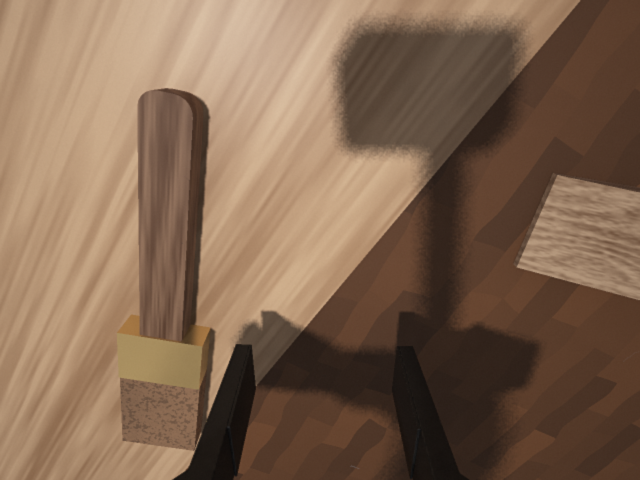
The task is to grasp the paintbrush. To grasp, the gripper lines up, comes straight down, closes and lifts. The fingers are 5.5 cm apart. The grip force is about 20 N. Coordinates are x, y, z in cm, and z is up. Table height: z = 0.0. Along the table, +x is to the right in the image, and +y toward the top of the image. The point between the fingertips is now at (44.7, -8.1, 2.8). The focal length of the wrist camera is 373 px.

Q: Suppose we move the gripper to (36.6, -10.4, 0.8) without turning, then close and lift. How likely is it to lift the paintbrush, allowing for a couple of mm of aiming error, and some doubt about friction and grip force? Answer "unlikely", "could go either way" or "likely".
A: could go either way
